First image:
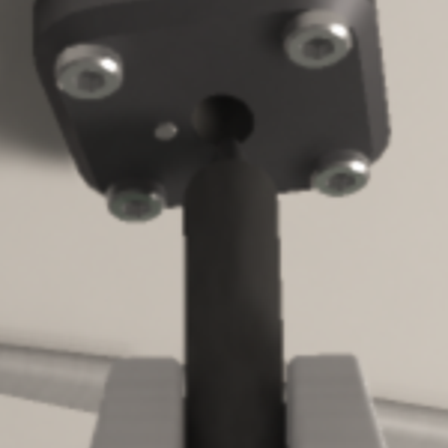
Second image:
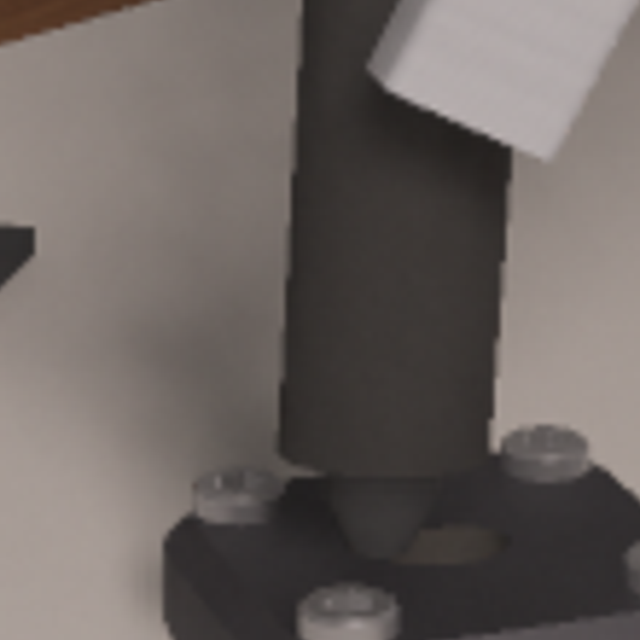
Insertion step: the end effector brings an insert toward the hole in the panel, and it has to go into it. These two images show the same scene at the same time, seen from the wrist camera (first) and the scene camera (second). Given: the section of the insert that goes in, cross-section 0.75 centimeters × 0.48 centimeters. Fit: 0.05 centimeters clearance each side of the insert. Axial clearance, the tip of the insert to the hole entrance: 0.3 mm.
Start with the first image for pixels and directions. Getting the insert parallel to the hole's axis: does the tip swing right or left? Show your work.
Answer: Tip at [229, 150]
30 mm back along its center line: [234, 415]
If it were straight, that would be at [246, 425]
The difference has a component of 10.6 px left
At about 11.11 px/mm, that's 10.6 / 11.11 = 1.0 mm
Its tail end leans asin(1.0 / 30) = 2° that way, so its tip points right
Answer: Left

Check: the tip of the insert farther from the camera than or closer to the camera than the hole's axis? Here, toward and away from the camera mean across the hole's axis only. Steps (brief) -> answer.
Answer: The first image: tip at [229, 150], hole at [223, 121]
The second image: tip at [377, 550], hole at [445, 546]
Let g be the gap along the axis, d the offset away from the first image's camera, and s the offset to the right in the first image
s ≈ 0.4 mm
In the first image it looks 2.9 mm out along the axis: 0.81 g + 0.59 d = 2.9
In the second image it looks -4.3 mm across the axis (right is positive): -0.97 d + 0.25 s = -4.3
Solving: g = 0.3 mm, d = 4.5 mm
Answer: Farther

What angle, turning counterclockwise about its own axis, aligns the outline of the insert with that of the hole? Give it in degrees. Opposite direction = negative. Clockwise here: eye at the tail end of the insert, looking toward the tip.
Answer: 9

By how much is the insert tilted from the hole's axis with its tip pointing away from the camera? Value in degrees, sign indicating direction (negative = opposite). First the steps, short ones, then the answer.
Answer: Tip at [229, 150]
30 mm back along its center line: [234, 415]
If it were straight, that would be at [246, 425]
The difference has a component of 10.3 px closer to the camera
At about 4.89 px/mm, that's 10.3 / 4.89 = 2.1 mm
Its tail end leans asin(2.1 / 30) = 4° that way, so its tip points farther from the camera
Answer: 4
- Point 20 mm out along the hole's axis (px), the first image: [234, 302]
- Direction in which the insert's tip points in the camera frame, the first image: [0.00, -0.87, 0.49]
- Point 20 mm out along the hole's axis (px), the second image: [447, 245]
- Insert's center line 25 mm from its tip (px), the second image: [402, 165]
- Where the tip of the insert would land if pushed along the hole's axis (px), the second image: [377, 555]
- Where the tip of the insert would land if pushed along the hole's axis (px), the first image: [229, 148]
